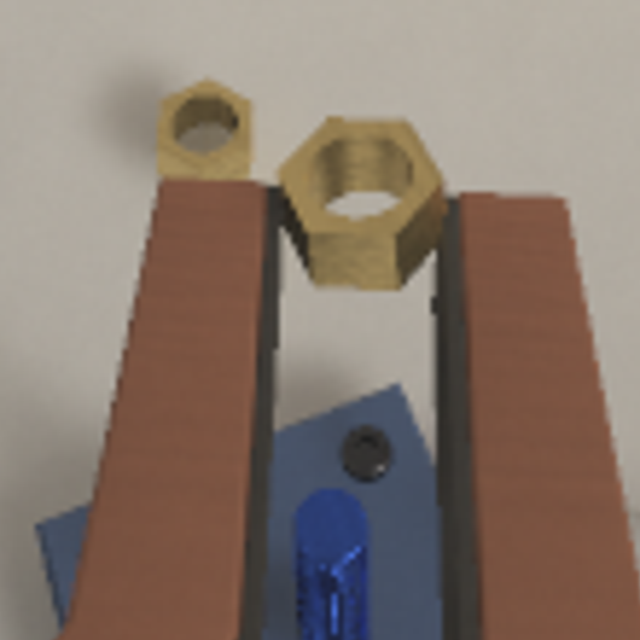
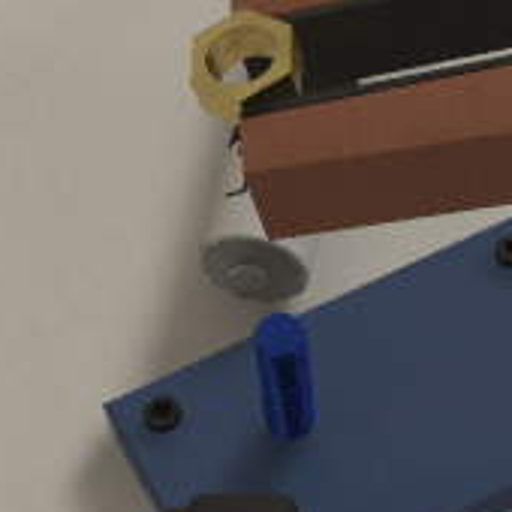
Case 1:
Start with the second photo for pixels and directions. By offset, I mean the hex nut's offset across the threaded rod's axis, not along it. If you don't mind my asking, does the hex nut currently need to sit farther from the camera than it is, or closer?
closer
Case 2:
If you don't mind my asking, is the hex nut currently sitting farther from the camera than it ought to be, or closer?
farther
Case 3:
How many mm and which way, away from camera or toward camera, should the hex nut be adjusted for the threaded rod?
3.1 mm toward the camera.
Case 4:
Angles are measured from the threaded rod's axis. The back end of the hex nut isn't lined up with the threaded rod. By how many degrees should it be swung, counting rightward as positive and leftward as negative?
+10°
